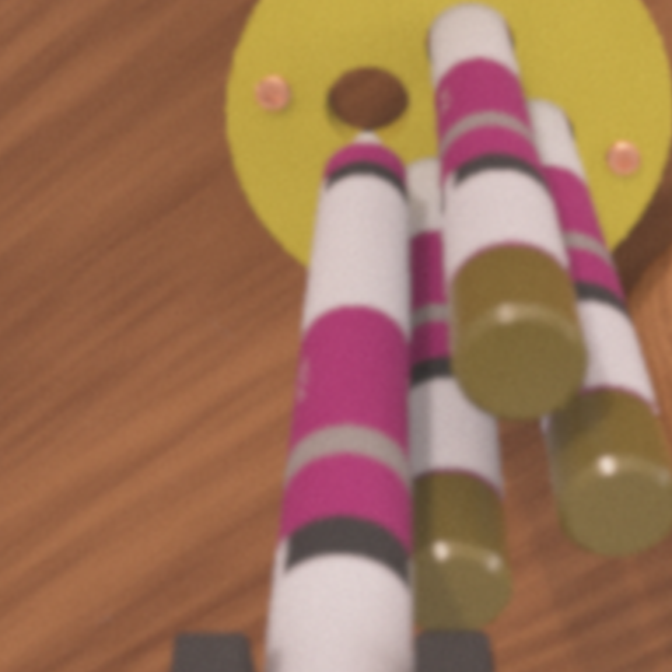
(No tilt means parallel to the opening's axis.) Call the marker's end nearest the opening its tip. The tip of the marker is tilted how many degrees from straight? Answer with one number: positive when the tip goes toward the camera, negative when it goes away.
+2°

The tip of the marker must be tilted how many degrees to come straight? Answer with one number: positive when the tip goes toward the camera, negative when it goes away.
-2°

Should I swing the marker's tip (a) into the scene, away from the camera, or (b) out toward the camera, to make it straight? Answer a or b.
a

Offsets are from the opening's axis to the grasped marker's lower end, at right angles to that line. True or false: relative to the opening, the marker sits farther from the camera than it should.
True
